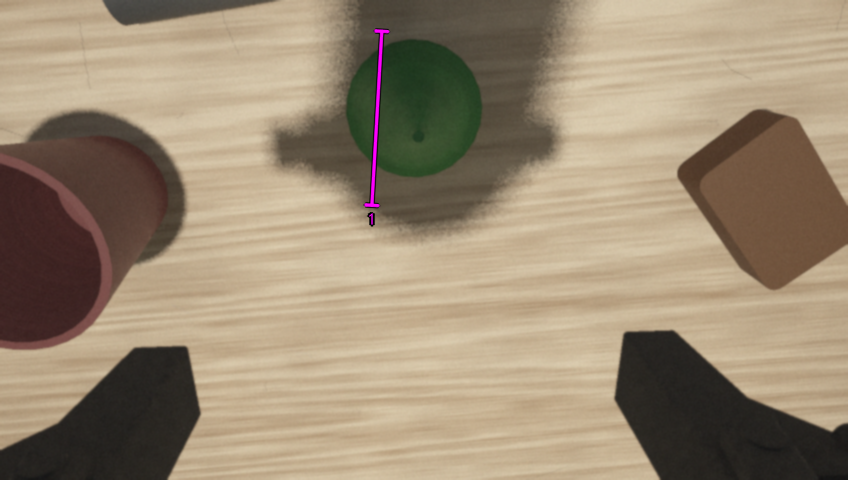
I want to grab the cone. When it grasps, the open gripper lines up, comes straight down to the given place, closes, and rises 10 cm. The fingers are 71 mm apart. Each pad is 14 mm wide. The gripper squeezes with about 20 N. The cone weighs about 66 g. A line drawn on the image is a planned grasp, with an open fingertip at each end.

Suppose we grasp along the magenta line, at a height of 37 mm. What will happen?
A finger catches its edge, and pushes it aside.
